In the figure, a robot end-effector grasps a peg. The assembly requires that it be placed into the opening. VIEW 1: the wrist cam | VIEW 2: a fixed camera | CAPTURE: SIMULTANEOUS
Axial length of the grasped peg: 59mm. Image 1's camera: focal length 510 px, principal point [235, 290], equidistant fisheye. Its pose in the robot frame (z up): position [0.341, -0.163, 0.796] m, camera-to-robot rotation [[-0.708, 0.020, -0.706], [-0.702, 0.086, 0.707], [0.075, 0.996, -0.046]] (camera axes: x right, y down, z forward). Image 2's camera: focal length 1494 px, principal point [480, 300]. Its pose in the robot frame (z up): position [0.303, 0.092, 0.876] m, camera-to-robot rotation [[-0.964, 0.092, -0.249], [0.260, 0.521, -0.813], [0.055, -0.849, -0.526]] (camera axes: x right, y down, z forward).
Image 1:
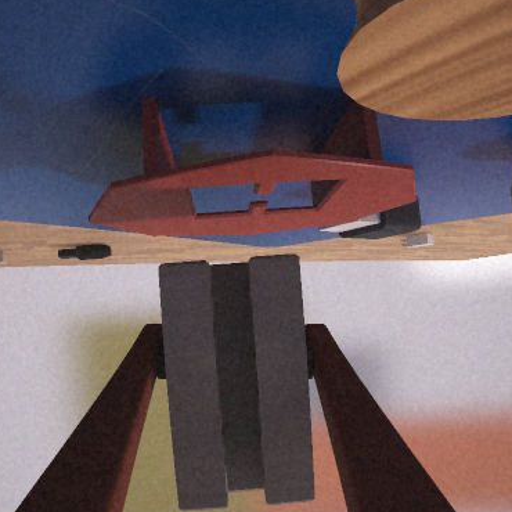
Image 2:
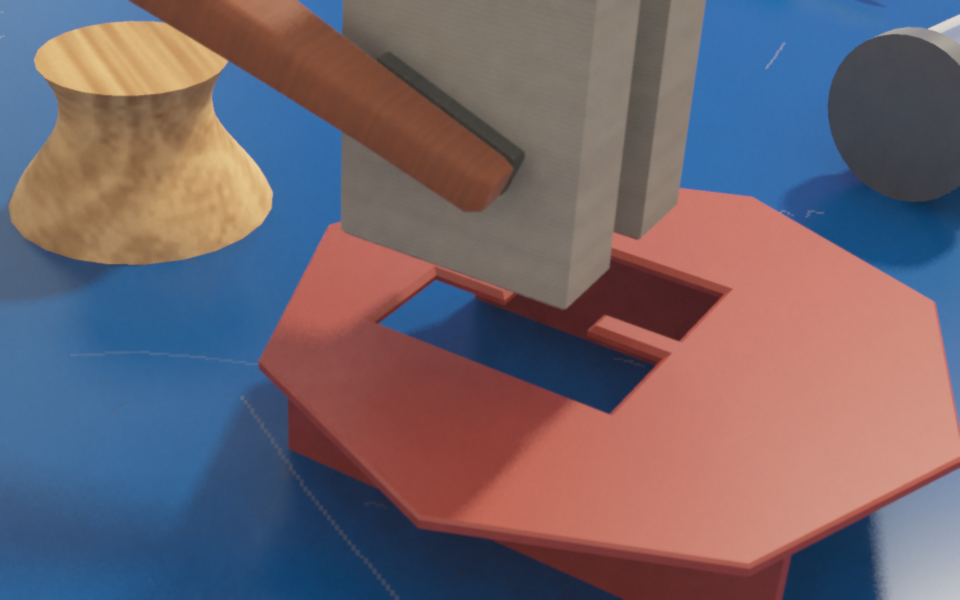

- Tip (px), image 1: [228, 264]
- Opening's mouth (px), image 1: [261, 201]
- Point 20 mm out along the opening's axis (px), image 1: [267, 276]
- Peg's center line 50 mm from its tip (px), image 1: [243, 456]
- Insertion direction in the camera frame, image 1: [-0.07, -1.00, 0.05]
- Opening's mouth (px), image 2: [554, 303]
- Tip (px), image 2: [513, 222]
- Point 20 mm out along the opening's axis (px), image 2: [566, 175]
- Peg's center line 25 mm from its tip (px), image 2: [527, 41]
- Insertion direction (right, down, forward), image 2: [-0.05, 0.85, 0.53]
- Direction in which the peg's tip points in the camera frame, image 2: [-0.05, 0.85, 0.53]
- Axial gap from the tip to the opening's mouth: 16.6 mm
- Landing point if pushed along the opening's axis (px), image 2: [505, 329]
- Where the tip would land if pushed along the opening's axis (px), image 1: [224, 201]

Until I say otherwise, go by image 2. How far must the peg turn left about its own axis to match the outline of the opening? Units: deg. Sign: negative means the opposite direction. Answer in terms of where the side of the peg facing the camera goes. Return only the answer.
1

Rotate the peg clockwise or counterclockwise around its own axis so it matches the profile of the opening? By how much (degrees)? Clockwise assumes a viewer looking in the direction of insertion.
Clockwise, 1°

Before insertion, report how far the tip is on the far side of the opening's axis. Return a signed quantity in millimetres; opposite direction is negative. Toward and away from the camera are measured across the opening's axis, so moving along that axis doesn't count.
-7.8

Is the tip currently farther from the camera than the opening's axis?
No

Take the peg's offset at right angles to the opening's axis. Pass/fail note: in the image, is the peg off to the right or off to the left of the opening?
Off to the left

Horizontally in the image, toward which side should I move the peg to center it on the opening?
The right.
